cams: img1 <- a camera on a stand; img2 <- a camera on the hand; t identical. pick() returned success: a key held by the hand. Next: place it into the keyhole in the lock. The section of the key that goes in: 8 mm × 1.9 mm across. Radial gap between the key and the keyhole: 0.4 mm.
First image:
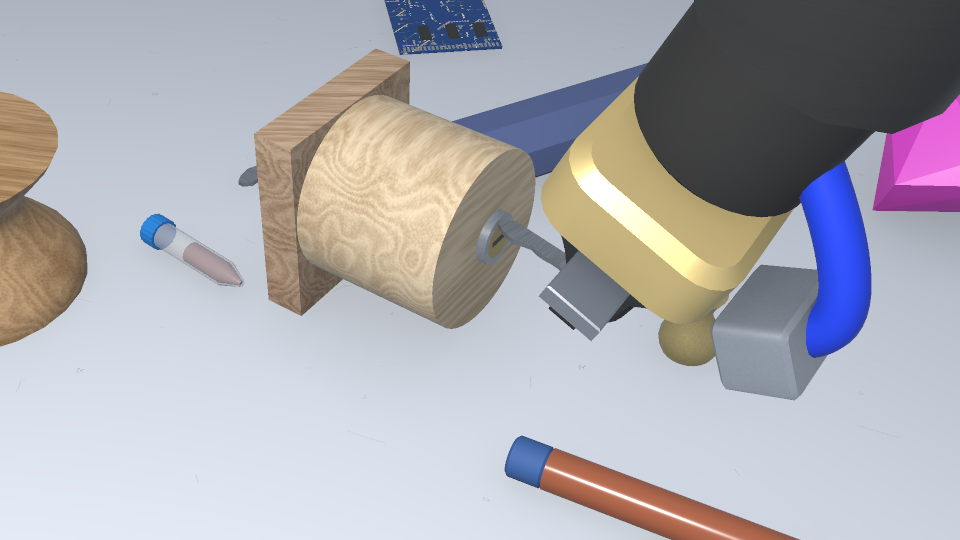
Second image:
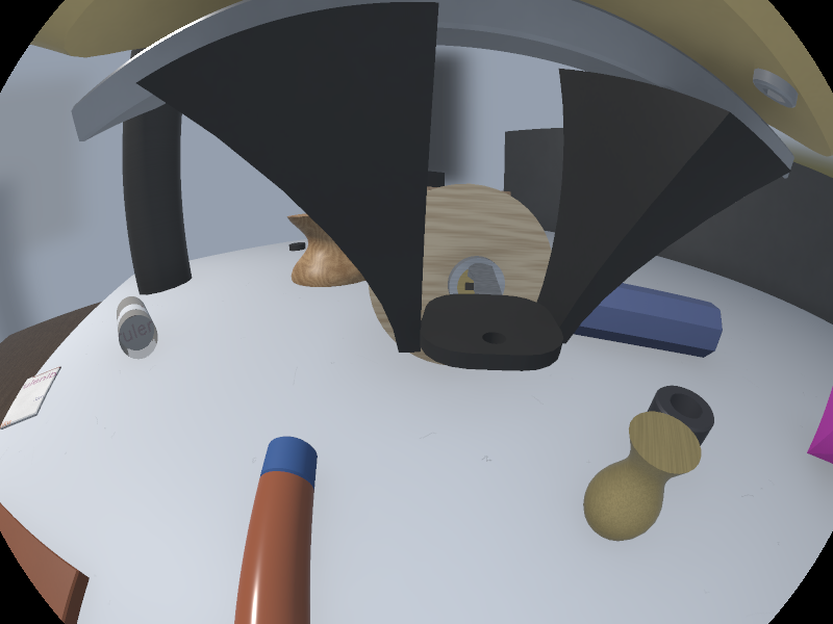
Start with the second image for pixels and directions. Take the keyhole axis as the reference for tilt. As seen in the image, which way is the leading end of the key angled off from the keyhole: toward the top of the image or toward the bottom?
top

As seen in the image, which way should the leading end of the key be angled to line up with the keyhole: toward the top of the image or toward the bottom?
bottom

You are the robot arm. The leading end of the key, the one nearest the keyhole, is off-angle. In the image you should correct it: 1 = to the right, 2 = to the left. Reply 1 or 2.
2

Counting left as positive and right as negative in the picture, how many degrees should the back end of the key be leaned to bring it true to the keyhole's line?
-11°

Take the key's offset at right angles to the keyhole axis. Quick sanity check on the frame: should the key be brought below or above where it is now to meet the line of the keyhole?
Below
